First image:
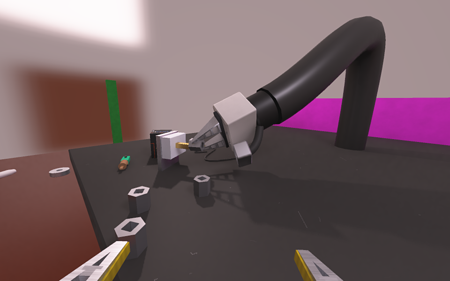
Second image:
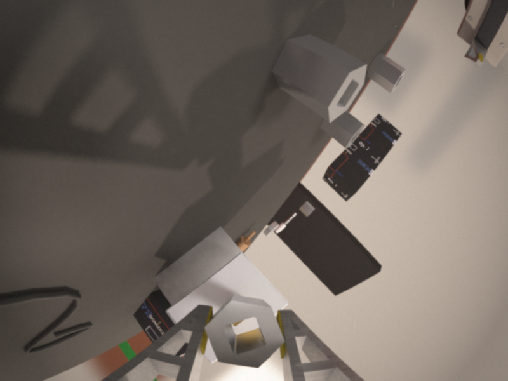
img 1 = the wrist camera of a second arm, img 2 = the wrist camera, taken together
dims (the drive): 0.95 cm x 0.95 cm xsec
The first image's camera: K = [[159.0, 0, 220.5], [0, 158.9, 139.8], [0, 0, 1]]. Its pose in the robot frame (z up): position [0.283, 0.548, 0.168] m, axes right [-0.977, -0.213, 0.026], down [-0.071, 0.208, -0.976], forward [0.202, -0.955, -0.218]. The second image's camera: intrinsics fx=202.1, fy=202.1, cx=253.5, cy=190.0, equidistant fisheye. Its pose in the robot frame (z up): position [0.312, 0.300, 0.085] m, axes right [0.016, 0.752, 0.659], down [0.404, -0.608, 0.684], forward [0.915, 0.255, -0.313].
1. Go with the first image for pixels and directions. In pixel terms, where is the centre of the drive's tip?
x=189, y=146

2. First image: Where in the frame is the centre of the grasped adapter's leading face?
x=191, y=144

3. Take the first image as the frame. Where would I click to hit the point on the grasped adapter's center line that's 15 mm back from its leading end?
x=198, y=144

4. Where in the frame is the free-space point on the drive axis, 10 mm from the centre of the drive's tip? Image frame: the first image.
x=194, y=146

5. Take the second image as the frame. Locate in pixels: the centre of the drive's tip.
x=236, y=312

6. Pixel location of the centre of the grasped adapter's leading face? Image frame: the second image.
x=243, y=320

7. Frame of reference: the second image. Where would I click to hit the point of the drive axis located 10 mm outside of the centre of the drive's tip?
x=234, y=315

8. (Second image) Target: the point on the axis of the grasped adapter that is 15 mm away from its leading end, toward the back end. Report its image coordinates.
x=244, y=329

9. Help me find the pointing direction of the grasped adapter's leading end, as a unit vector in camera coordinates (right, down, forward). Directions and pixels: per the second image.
[-0.07, 0.42, 0.91]

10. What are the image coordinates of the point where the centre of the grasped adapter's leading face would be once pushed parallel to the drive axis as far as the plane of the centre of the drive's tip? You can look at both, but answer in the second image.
x=243, y=319

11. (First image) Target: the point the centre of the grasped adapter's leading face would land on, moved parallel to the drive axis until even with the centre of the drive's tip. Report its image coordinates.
x=189, y=144

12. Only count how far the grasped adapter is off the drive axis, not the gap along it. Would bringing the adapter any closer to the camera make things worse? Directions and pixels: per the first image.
Yes

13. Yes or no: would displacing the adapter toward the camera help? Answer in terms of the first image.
No

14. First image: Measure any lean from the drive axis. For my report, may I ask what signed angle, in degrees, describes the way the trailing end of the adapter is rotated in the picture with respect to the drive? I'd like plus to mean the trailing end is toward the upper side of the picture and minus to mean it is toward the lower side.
+2°

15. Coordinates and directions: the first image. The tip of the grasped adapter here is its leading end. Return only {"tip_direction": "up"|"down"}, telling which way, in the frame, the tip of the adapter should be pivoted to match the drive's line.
{"tip_direction": "up"}

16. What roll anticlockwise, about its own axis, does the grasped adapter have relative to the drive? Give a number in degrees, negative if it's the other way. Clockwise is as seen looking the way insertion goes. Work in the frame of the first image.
-22

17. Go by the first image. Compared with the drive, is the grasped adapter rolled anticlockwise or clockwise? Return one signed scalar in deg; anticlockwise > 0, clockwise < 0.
-22

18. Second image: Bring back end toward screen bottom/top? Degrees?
Toward screen top, 2°

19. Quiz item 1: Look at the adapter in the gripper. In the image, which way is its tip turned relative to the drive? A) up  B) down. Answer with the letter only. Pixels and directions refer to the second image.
A

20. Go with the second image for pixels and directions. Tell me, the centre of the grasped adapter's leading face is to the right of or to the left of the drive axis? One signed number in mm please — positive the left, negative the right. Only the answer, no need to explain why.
-3.0

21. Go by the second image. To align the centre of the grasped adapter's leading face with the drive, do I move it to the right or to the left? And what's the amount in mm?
Left, 3.0 mm
